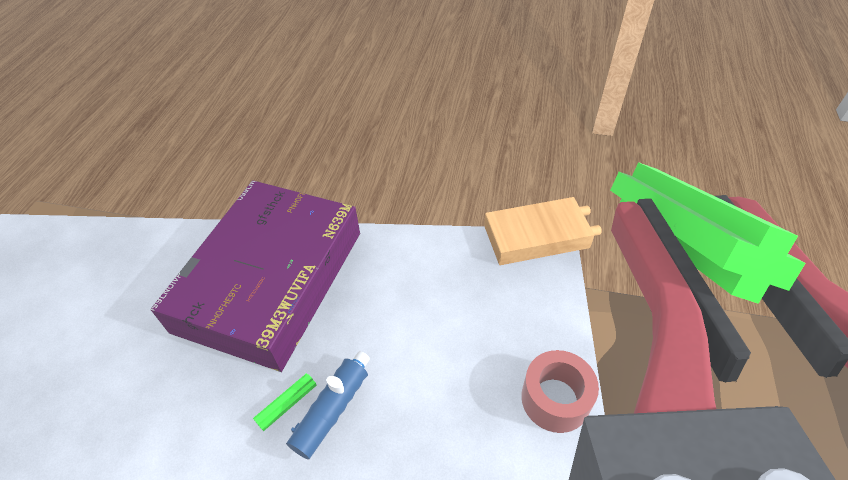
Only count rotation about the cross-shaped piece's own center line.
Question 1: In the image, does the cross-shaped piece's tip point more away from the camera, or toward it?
Away
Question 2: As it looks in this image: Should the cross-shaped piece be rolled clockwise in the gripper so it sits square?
No
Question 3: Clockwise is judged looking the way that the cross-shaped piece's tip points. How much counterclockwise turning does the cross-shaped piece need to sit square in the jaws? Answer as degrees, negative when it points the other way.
21
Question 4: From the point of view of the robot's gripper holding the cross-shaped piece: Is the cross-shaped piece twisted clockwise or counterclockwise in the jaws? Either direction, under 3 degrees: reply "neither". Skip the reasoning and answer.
Clockwise
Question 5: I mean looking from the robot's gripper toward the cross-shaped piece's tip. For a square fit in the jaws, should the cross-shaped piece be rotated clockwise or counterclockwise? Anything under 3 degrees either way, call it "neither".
Counterclockwise
